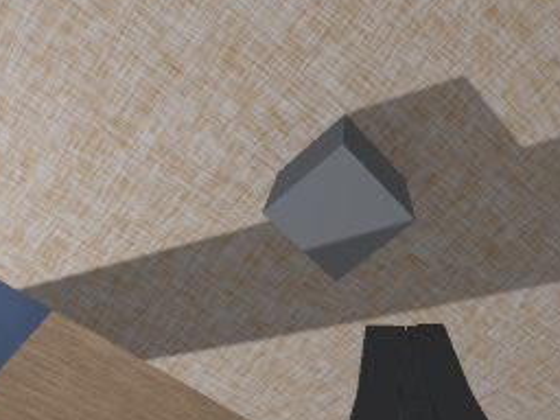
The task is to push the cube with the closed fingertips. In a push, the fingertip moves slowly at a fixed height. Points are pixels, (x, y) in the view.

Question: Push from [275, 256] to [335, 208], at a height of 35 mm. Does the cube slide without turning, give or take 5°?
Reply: Yes

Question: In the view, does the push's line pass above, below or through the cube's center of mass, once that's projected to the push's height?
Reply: Through it

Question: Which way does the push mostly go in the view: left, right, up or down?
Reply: right
